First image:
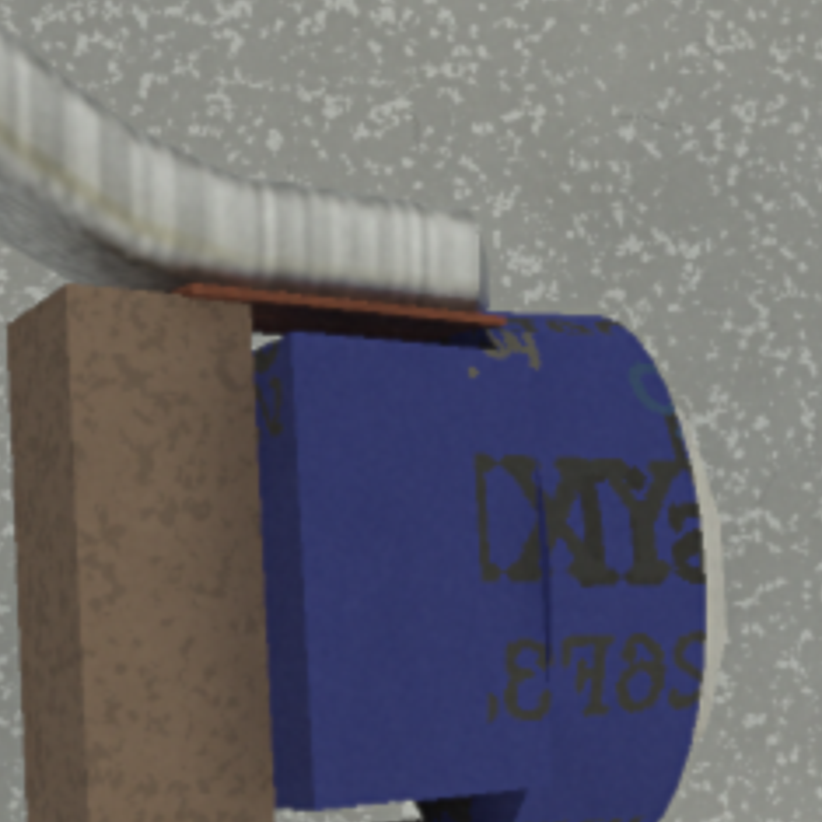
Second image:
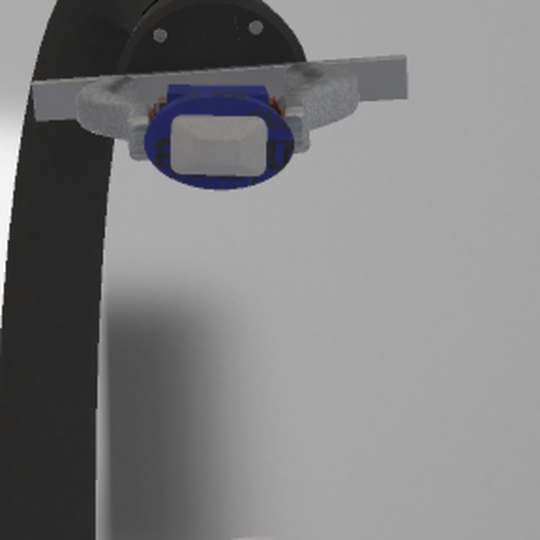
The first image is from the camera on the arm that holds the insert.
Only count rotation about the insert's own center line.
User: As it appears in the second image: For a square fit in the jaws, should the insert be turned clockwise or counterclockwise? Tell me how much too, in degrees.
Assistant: counterclockwise, 5°
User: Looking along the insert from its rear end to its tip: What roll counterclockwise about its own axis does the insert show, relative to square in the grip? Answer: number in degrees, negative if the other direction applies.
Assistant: 5
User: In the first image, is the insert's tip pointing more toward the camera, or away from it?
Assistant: away
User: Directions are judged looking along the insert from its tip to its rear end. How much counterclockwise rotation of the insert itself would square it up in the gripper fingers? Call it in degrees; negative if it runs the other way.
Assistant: 5
